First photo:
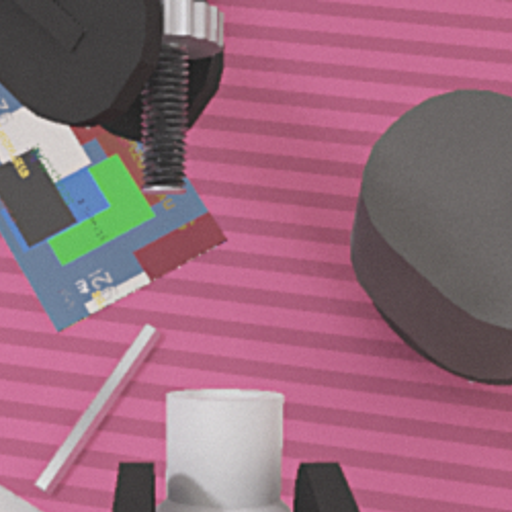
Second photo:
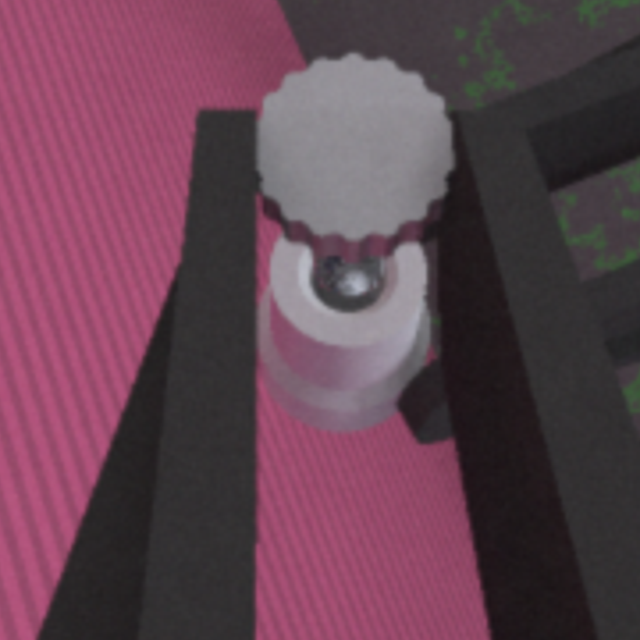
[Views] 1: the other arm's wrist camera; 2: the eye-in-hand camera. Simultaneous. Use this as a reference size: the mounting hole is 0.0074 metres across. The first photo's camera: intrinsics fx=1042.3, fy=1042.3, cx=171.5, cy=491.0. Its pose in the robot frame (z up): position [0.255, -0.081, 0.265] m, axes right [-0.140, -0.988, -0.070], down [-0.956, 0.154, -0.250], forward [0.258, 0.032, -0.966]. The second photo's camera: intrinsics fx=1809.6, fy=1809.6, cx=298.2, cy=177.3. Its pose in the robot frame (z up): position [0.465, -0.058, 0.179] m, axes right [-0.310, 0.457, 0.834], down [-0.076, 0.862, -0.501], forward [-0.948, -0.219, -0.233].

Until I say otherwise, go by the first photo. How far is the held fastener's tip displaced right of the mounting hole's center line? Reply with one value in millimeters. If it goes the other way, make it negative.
-8.0

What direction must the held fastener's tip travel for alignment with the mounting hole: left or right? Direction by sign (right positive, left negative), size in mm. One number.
8.0

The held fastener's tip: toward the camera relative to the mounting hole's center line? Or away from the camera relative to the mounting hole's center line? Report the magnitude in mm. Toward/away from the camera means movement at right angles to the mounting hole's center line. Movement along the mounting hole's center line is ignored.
5.0 mm away

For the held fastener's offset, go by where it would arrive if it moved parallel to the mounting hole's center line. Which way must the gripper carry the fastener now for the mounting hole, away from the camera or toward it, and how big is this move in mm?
Toward the camera, 5.0 mm.

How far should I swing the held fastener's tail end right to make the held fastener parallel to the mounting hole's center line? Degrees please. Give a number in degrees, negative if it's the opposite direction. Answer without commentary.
-0.6

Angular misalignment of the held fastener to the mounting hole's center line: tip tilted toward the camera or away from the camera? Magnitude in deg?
0.7 degrees toward
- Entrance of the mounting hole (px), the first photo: [224, 394]
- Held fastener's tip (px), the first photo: [163, 192]
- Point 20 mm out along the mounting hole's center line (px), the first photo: [226, 233]
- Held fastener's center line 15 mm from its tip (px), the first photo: [165, 69]
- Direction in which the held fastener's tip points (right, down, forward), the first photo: [-0.01, 0.98, 0.18]
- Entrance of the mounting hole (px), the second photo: [348, 272]
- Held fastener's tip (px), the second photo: [348, 263]
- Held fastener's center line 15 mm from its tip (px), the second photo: [351, 184]
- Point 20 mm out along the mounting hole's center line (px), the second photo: [355, 184]
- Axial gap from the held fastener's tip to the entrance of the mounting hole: 25.3 mm
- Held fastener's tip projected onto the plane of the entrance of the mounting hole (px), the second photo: [339, 366]
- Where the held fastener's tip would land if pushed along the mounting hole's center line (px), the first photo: [163, 390]

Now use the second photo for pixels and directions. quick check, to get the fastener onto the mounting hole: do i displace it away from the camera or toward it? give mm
away from the camera, 9.4 mm

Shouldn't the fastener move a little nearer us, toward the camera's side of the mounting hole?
No
